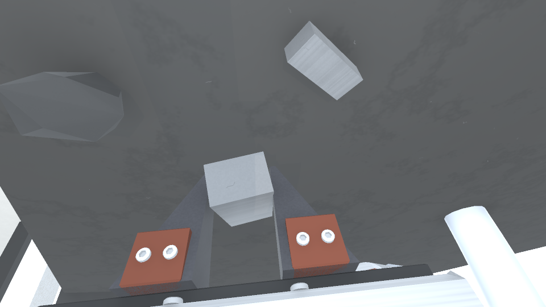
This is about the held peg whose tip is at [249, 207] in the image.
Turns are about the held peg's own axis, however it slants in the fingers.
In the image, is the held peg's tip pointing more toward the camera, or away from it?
away
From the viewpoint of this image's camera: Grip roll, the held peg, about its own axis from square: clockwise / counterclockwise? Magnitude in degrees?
counterclockwise, 9°
